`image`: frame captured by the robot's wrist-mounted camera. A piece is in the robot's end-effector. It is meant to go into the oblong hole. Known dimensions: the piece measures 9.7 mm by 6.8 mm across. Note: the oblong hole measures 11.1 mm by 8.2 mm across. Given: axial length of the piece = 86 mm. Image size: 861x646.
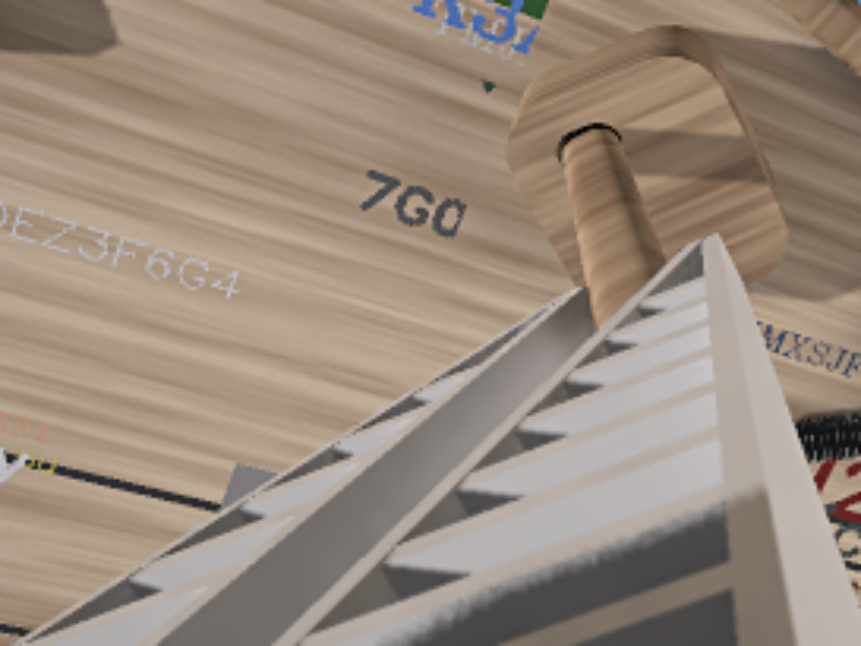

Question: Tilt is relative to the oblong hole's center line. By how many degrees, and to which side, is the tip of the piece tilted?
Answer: 5° to the left
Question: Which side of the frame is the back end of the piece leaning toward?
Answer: Right
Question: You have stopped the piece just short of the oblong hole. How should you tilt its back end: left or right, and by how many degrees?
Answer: Left, 5°
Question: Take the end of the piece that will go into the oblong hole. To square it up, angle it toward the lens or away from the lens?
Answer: Toward the lens
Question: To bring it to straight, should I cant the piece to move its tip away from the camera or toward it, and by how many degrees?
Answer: Tip toward the camera, 8°
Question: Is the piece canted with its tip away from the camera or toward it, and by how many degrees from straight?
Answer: Tip away from the camera, 8°
